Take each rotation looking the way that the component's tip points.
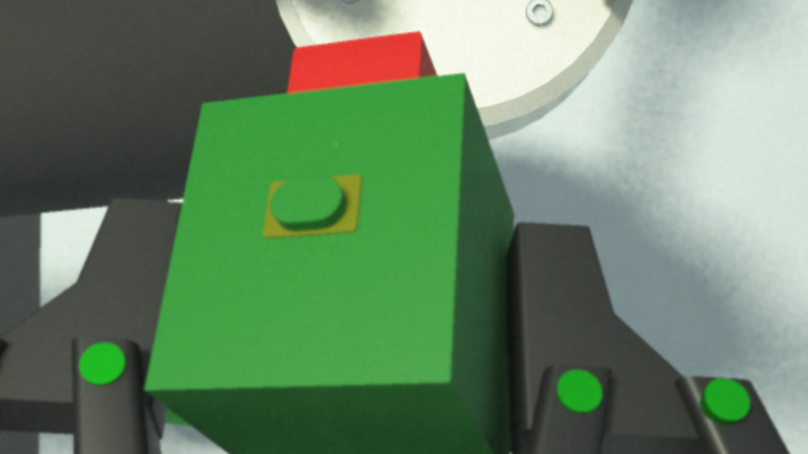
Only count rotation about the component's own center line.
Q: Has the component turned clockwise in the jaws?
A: no
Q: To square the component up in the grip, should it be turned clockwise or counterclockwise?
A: clockwise
